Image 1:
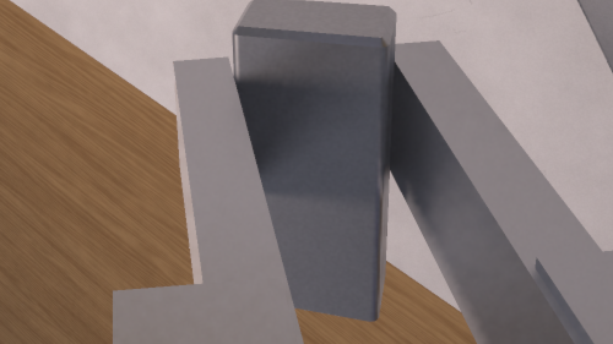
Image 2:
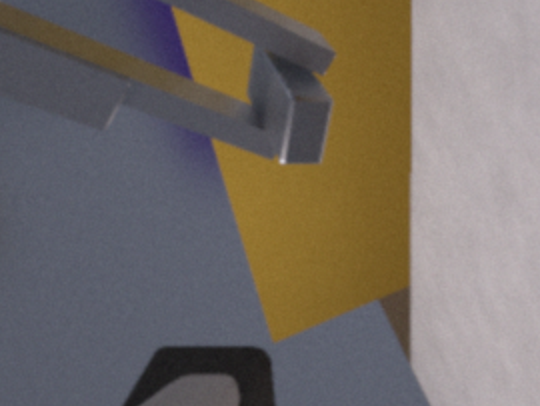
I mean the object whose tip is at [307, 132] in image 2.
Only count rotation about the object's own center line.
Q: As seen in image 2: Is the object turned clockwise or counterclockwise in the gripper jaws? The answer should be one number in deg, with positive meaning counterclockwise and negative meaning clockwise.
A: 21
